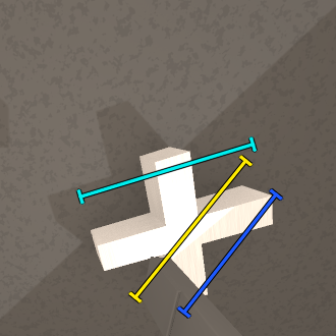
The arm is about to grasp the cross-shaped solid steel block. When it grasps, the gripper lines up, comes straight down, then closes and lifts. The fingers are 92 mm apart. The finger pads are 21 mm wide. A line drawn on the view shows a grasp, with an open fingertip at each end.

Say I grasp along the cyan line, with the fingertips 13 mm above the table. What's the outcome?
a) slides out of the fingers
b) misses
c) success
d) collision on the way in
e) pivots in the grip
c
